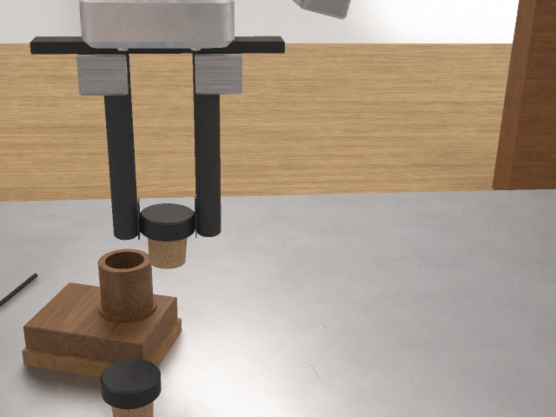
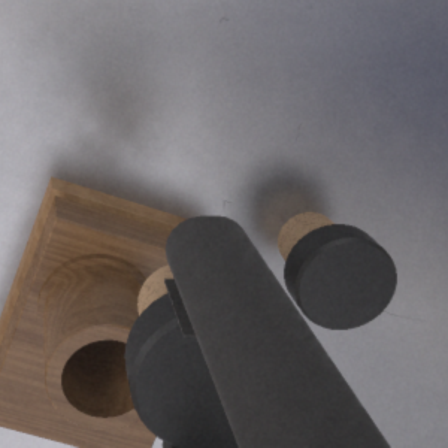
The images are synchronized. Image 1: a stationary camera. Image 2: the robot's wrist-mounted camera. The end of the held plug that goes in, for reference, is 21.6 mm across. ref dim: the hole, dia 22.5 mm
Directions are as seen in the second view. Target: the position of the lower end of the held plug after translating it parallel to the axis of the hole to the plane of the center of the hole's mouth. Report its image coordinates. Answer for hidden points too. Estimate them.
x=175, y=286
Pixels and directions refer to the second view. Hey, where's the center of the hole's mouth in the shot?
x=106, y=379
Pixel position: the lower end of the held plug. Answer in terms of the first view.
x=167, y=261
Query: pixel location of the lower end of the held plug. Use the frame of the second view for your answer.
x=181, y=302
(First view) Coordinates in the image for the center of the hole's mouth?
x=124, y=260
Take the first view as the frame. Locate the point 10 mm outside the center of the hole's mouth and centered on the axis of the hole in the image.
x=123, y=244
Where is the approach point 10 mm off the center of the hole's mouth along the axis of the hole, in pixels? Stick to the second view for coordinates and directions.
x=110, y=408
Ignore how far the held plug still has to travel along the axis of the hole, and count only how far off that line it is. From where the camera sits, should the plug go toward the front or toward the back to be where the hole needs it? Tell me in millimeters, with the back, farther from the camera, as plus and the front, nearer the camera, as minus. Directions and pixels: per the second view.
+20.7 mm
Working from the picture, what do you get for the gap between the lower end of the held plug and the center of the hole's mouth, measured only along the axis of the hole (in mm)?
6.8
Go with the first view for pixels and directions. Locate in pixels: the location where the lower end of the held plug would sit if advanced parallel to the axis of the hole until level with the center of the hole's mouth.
x=167, y=271
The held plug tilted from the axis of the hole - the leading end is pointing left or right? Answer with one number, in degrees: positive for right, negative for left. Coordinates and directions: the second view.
0
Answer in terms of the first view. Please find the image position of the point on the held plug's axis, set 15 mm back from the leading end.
x=167, y=236
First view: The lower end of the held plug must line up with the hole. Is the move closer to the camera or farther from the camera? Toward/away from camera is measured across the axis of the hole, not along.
Farther
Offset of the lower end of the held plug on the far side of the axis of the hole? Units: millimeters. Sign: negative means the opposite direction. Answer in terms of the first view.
-18.2
